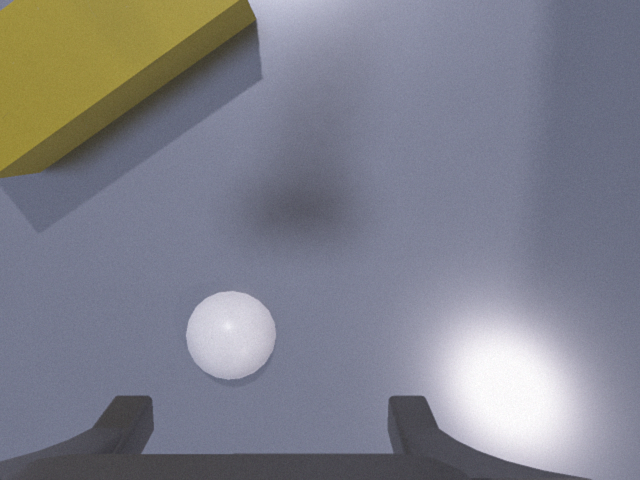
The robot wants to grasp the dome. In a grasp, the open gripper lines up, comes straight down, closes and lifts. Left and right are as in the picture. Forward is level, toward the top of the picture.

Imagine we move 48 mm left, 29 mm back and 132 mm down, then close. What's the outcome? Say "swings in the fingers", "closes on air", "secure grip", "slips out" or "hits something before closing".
hits something before closing
